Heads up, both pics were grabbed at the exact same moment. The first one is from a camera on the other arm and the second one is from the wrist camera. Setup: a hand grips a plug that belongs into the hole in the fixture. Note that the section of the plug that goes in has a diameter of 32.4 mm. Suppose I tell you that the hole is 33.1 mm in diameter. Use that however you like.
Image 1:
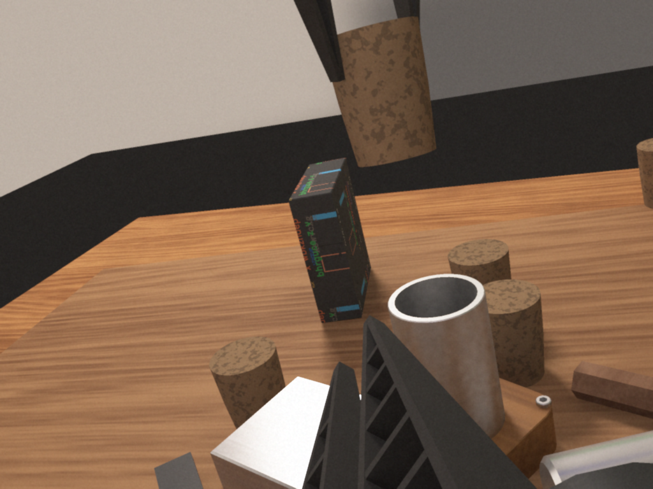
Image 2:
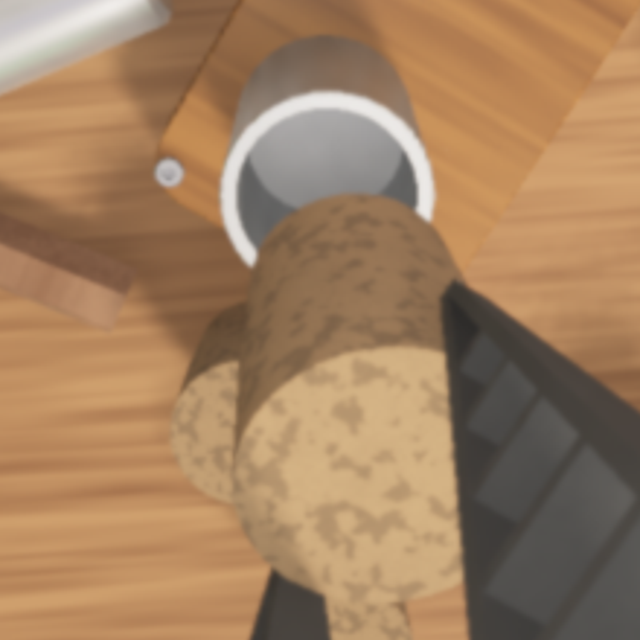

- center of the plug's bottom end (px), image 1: [396, 157]
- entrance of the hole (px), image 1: [435, 296]
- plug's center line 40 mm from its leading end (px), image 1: [372, 44]
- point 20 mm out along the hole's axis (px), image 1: [426, 251]
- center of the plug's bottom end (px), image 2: [351, 286]
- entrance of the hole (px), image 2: [327, 197]
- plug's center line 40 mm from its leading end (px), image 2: [382, 454]
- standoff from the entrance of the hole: 60.1 mm
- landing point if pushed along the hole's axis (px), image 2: [343, 174]
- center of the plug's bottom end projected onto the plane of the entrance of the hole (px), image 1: [426, 301]
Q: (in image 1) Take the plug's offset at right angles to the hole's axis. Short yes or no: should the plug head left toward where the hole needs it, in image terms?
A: No
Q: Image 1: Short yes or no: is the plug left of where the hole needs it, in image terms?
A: Yes
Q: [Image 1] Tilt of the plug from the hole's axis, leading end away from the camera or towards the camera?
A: towards
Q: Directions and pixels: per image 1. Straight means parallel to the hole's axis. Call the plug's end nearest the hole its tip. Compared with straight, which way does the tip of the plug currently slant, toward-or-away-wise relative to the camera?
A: Toward the camera
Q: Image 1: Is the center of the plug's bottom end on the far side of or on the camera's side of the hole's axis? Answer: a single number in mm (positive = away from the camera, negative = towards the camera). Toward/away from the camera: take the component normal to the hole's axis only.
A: -3.2
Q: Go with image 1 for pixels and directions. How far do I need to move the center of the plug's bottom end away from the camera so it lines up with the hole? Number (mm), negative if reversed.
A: +3.2
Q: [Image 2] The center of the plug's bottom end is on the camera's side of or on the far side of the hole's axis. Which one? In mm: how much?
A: camera's side, 4.0 mm
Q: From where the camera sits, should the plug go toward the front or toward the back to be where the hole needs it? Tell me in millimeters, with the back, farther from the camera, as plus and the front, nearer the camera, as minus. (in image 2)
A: +4.0 mm
